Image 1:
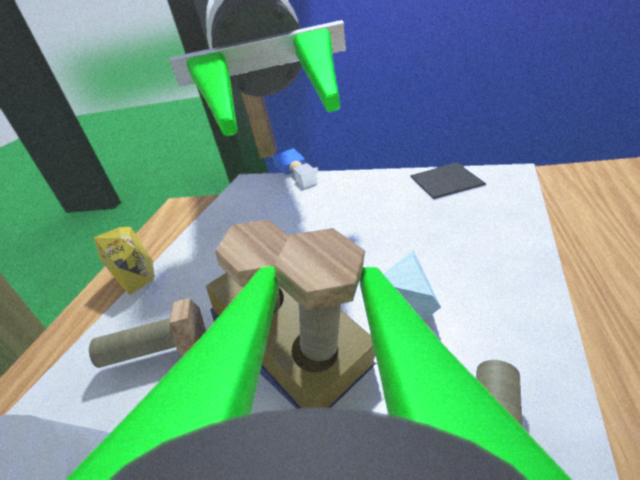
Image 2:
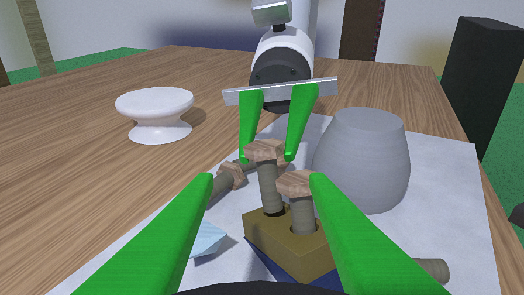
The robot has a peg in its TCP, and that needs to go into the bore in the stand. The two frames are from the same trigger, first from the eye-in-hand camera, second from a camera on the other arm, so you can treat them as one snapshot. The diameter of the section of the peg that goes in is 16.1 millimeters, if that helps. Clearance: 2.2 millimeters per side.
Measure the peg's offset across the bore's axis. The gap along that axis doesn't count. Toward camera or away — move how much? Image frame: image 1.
1.4 mm toward the camera.

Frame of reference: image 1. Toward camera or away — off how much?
1.4 mm away from the camera.

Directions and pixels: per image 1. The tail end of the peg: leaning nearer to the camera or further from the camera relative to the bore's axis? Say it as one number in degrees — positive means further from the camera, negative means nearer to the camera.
1.8

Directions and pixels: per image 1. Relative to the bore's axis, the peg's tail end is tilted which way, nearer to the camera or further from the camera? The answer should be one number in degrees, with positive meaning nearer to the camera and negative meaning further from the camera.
-1.8

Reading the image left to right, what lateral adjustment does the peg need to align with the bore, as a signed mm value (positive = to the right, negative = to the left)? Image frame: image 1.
-1.7 mm

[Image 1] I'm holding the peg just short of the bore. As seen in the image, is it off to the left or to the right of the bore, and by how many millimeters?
To the right, 1.7 mm

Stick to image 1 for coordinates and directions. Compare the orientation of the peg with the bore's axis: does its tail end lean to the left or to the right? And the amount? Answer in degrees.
0.1° left
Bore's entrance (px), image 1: (314, 350)
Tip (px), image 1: (319, 343)
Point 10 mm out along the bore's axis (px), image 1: (315, 338)
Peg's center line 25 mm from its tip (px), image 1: (319, 309)
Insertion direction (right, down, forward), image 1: [-0.01, 0.69, 0.72]
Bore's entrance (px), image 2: (275, 211)
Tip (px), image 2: (273, 208)
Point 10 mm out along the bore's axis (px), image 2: (274, 199)
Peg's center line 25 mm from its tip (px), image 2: (268, 179)
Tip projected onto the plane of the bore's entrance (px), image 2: (273, 211)
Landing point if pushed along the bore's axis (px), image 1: (318, 347)

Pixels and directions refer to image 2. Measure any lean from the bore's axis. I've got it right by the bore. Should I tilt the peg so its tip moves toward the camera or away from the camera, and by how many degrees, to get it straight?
Tip toward the camera, 1.7°

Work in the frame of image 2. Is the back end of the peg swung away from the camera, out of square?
No
